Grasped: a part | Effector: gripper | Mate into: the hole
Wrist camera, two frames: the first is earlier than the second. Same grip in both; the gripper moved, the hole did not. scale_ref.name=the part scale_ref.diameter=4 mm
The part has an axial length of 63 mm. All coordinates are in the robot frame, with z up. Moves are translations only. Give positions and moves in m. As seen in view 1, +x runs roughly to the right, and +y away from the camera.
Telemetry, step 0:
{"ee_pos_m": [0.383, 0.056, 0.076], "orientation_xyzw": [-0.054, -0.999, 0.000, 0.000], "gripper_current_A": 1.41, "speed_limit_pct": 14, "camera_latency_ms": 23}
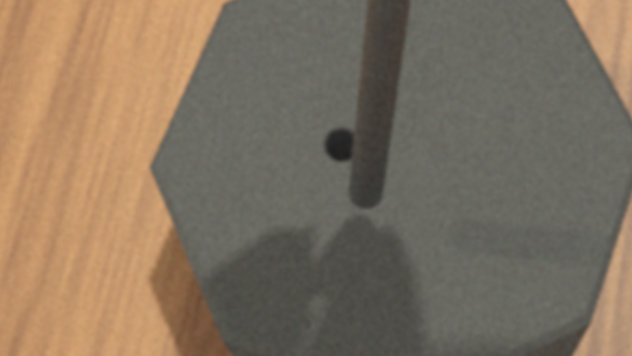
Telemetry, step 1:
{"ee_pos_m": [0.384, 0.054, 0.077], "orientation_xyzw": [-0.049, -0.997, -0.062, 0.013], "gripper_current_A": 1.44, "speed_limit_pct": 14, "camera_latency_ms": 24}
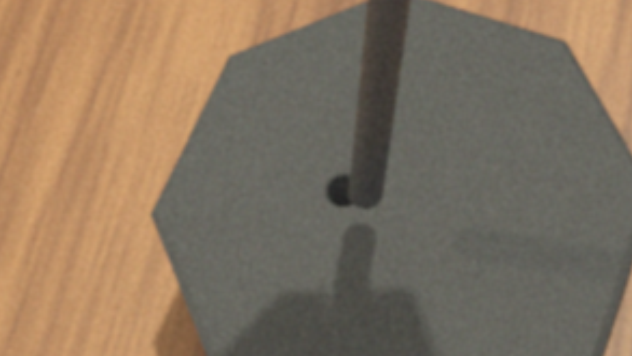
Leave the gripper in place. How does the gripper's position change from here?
[0.000, 0.000, 0.000]
